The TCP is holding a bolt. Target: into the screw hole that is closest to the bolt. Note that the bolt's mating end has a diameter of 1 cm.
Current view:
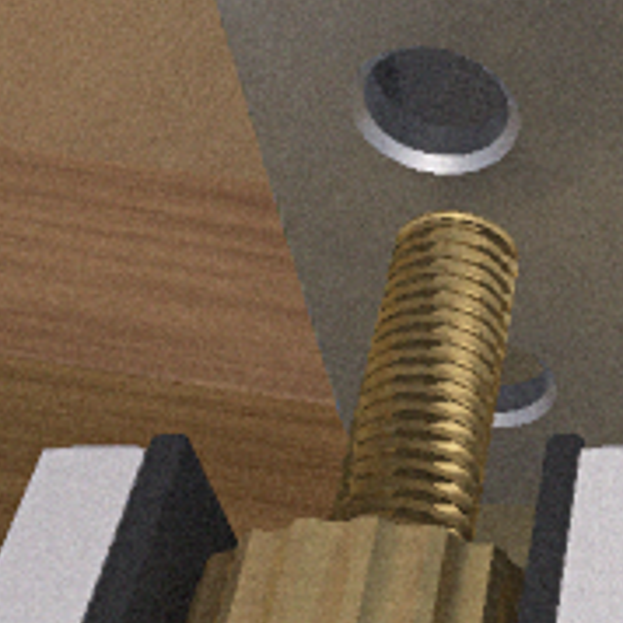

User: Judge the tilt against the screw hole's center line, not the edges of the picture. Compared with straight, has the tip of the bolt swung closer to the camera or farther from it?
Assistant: closer

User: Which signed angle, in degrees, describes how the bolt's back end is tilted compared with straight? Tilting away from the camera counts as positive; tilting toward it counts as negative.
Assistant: +2°

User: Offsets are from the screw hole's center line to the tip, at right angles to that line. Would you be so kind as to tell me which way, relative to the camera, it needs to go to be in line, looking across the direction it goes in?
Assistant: Toward the camera

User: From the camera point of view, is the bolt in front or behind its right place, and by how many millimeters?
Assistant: Behind, 8.4 mm

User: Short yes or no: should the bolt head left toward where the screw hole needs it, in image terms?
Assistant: Yes

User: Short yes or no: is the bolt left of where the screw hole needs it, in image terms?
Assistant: No

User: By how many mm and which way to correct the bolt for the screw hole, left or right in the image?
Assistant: 4.3 mm left
